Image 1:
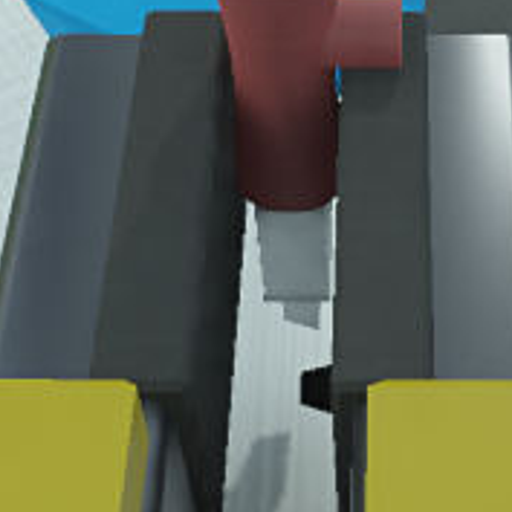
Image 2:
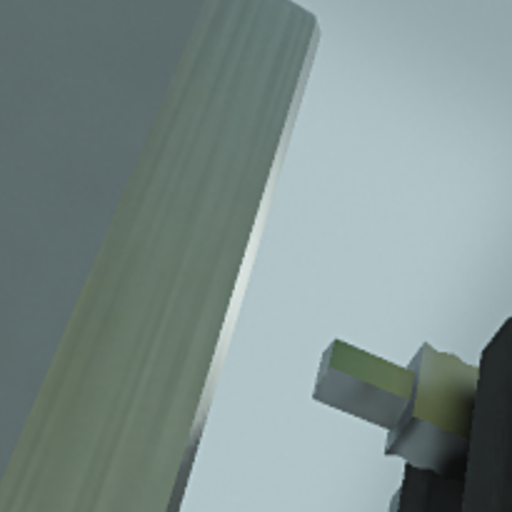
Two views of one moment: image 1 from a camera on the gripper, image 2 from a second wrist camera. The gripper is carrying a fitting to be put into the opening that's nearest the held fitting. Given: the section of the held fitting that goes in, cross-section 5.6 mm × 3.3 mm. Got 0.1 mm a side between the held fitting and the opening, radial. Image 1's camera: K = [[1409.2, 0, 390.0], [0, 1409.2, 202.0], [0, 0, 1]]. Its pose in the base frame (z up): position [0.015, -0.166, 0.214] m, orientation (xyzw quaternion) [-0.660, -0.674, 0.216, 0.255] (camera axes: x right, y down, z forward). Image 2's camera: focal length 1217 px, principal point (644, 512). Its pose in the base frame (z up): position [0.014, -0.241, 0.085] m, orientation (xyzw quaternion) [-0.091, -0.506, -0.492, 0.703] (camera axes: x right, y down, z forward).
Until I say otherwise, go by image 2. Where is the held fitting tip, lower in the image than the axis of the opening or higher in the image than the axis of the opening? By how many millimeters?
3.3 mm higher
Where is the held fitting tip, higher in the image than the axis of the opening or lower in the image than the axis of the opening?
Higher
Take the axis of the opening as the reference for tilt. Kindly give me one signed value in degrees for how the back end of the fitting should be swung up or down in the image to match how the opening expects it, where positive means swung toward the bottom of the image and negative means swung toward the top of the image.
+2.0°
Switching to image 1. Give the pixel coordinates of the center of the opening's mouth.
(318, 388)
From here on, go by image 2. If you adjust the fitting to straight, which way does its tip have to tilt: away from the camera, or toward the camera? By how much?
Toward the camera, 2.5 degrees
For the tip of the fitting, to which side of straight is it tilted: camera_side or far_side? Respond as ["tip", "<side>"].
["tip", "far_side"]
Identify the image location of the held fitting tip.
(324, 363)
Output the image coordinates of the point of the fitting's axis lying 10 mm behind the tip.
(432, 409)
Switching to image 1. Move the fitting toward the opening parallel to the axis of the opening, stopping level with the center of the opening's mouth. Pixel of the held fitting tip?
(301, 361)
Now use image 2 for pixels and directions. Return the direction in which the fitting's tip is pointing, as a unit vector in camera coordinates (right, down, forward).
[-0.83, -0.35, -0.43]
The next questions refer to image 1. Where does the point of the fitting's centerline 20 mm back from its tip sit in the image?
(291, 166)
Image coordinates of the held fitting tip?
(302, 306)
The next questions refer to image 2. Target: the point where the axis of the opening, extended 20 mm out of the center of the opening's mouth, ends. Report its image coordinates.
(421, 450)
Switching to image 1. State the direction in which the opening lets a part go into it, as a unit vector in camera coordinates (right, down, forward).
[-0.06, 0.63, 0.78]
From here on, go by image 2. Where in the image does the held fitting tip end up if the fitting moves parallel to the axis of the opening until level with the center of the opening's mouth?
(215, 313)
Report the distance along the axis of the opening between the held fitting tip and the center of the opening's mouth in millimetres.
9.5 mm
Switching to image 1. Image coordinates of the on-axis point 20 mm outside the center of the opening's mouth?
(322, 265)
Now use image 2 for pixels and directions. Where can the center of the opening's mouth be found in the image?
(199, 351)
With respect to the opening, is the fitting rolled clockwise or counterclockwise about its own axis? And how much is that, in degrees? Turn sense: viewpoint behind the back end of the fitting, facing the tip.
0.0 degrees
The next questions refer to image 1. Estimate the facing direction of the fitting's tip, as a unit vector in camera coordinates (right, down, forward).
[0.00, 0.62, 0.78]
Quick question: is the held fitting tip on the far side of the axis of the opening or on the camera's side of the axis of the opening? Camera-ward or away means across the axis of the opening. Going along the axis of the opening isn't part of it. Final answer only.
Far side
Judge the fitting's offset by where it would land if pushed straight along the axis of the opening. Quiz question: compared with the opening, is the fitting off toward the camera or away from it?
Away from it
